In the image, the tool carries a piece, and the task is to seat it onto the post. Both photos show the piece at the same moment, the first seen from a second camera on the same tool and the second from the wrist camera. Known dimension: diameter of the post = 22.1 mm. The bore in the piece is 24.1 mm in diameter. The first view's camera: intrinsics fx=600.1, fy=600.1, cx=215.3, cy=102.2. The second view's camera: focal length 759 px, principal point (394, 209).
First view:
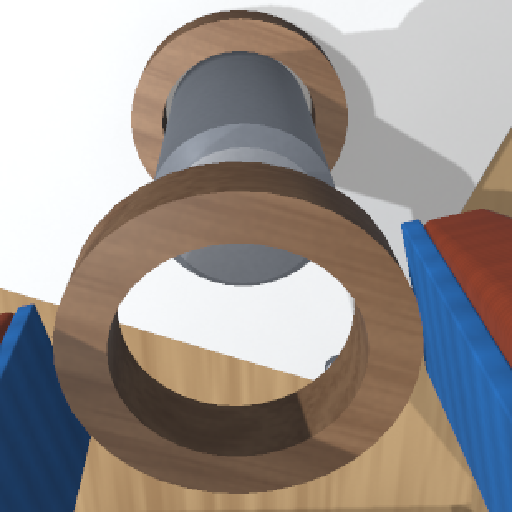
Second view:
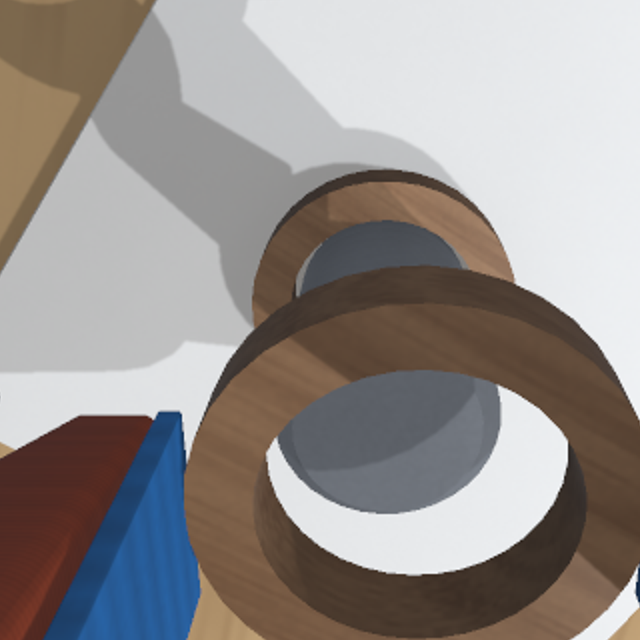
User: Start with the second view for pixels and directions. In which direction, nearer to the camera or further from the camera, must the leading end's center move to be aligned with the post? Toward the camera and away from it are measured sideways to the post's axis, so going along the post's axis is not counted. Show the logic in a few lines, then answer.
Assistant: The second view: leading end at (417, 458), post at (388, 431)
The first view: leading end at (235, 313), post at (243, 218)
Let g be the gap along the axis, d the offset away from the second view's camera, and s the offset to the right in the second view
s ≈ 2.4 mm
In the second view it looks 2.1 mm out along the axis: 0.56 g + 0.83 d - 0.02 s = 2.1
In the first view it looks 9.4 mm out along the axis: 0.53 g - 0.82 d + 0.2 s = 9.4
Solving: g = 10.2 mm, d = -4.3 mm
Answer: Further
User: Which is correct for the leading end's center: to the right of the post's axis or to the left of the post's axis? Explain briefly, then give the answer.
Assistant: Leading end at (417, 458), post at (388, 431)
Gap along the axis ≈ 10.2 mm
Pushed straight on, it lands at (411, 390)
Its miss has a component of 25.5 px to the right
Scale that way ≈ 10.67 px/mm
Offset = 25.5 / 10.67 = 2.4 mm
Answer: Right
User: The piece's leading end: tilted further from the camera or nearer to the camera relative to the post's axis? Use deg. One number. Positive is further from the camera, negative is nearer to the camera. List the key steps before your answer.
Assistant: Leading end at (417, 458)
10 mm back along its center line: (421, 554)
If it were straight, that would be at (425, 549)
The difference has a component of 5.0 px further from the camera
At about 12.08 px/mm, that's 5.0 / 12.08 = 0.4 mm
Its rear end leans asin(0.4 / 10) = 2° that way, so its leading end points nearer to the camera
Answer: -2
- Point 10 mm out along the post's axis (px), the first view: (246, 273)
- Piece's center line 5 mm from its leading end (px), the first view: (237, 347)
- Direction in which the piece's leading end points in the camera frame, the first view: [0.00, -0.32, 0.95]
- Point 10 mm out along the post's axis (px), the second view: (390, 502)
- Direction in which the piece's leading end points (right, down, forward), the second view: [0.00, -0.34, 0.94]
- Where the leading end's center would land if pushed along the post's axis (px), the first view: (234, 253)
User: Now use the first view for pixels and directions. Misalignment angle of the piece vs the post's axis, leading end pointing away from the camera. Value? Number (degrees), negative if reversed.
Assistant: 3
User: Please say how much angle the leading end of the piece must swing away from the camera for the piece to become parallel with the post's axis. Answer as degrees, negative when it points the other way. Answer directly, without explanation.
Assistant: -3
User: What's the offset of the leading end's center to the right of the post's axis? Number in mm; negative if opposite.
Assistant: -1.2
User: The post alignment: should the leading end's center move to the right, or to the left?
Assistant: Right
